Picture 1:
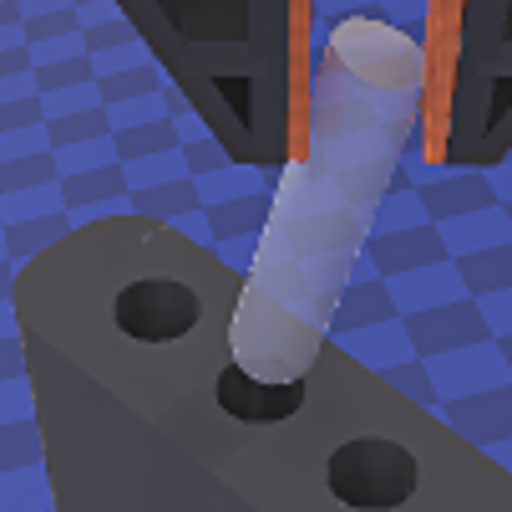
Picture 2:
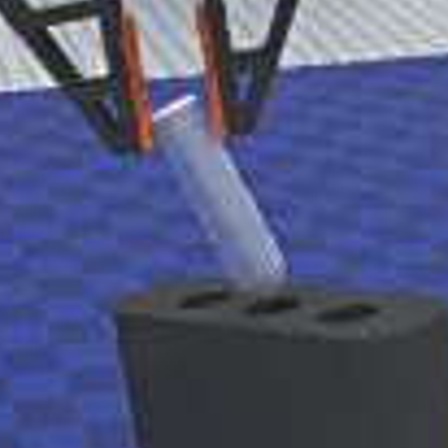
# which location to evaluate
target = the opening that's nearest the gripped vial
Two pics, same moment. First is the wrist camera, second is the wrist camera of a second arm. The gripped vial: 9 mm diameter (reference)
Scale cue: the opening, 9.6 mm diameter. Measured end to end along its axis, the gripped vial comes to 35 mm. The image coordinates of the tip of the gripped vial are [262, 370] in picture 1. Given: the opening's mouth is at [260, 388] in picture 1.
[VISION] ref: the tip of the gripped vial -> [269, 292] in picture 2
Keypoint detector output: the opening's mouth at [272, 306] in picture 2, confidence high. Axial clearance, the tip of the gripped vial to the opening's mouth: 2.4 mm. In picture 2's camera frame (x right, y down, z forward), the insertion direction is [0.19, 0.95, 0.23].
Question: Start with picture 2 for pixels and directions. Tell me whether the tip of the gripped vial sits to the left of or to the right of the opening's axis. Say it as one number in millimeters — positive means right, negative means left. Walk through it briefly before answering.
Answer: Tip at [269, 292], opening at [272, 306]
Gap along the axis ≈ 2.4 mm
Pushed straight in, it lands at [271, 306]
Its miss has a component of 0.9 px left
Scale that way ≈ 6.12 px/mm
Offset = 0.9 / 6.12 = 0.1 mm
So: -0.1

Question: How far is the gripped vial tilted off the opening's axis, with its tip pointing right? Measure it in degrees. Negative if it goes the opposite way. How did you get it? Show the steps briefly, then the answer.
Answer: Tip at [269, 292]
30 mm back along its center line: [185, 133]
If it were straight, that would be at [239, 114]
The difference has a component of 56.7 px left
At about 6.26 px/mm, that's 56.7 / 6.26 = 9.1 mm
Its tail end leans asin(9.1 / 30) = 18° that way, so its tip points right
So: +18
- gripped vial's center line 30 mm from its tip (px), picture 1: [362, 107]
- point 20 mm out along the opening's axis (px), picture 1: [258, 223]
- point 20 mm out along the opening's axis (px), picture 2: [253, 189]
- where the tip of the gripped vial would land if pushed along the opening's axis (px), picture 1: [262, 388]
